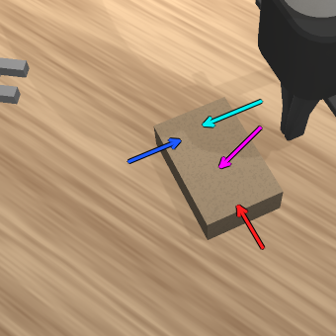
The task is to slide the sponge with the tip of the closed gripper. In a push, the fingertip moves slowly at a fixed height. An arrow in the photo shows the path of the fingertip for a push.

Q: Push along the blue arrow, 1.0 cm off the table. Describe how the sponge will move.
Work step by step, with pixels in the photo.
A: The push goes from (129, 161) to (178, 140).
In the photo, it goes mostly right.
The center of mass is at (216, 166).
The push's line passes above the center of mass.
Pushing right, above the center of mass, turns it clockwise.
Answer: It slides, and turns clockwise by about 15° (seen from above).
